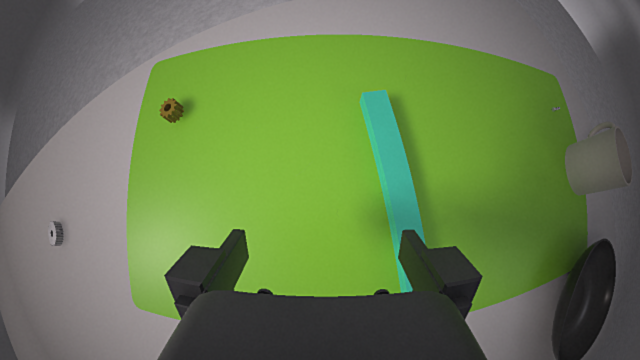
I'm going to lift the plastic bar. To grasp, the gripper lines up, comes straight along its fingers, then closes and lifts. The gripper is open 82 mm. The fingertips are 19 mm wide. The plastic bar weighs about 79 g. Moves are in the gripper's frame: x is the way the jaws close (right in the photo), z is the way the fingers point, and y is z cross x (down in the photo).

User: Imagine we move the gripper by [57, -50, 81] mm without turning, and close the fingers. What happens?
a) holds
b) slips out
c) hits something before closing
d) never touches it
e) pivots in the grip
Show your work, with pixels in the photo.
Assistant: Open fingertips: [344, 135] and [438, 138]
Their height above the table: 32 mm
Way in: clear.
Between the pads: nothing. They close 10 mm short of it.
Answer: d

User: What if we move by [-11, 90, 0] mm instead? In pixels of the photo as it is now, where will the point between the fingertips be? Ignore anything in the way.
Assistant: [307, 344]

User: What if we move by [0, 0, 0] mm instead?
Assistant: [324, 246]

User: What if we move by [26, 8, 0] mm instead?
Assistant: [371, 257]

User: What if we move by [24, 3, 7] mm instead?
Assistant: [366, 244]

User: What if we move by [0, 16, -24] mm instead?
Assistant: [323, 299]

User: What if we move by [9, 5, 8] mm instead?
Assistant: [339, 245]

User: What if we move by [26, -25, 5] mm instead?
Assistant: [375, 197]

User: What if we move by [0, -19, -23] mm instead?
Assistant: [323, 234]
